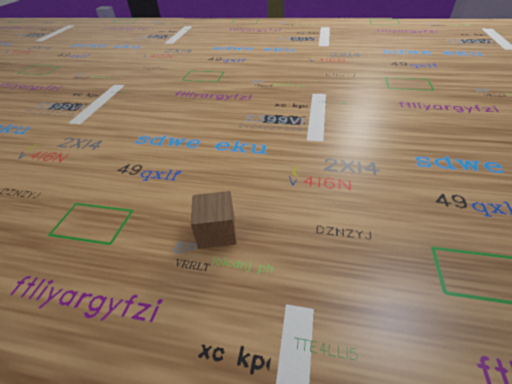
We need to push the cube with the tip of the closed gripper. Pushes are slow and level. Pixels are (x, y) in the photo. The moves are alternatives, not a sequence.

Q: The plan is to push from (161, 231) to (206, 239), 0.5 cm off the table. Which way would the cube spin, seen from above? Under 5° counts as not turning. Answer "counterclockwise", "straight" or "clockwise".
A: counterclockwise

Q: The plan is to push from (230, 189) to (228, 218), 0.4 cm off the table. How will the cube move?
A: It slides, and turns clockwise by about 35° (seen from above).

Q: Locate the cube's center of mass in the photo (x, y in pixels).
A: (214, 219)
